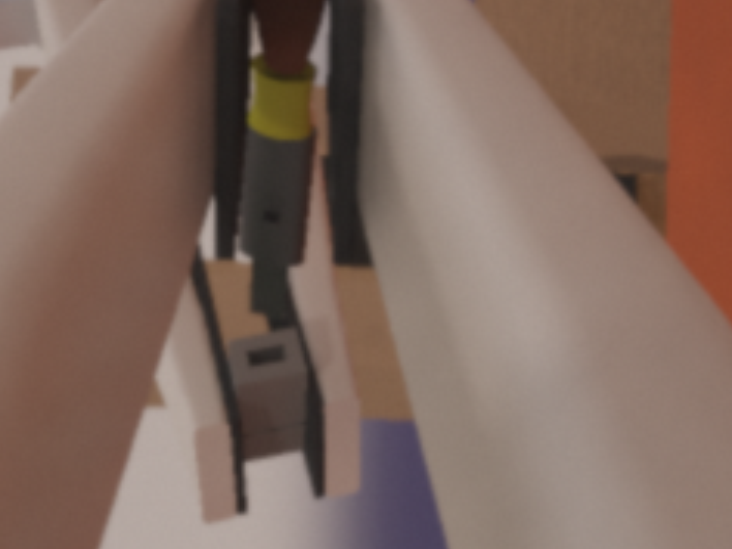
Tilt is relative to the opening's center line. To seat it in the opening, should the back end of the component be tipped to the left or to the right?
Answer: left
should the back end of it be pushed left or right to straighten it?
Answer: left
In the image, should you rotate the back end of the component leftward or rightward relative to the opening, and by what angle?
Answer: Leftward, 2°
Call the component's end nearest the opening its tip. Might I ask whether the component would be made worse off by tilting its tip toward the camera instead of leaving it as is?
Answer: No
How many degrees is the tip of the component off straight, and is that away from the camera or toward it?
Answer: 2°, away from the camera
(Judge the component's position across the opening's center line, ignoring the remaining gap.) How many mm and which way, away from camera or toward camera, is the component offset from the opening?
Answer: 1.1 mm toward the camera.
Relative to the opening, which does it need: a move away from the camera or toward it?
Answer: away
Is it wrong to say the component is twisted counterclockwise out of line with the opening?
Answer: Yes
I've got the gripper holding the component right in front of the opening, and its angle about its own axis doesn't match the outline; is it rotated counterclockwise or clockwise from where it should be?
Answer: It's rotated 25° clockwise from where it should be.
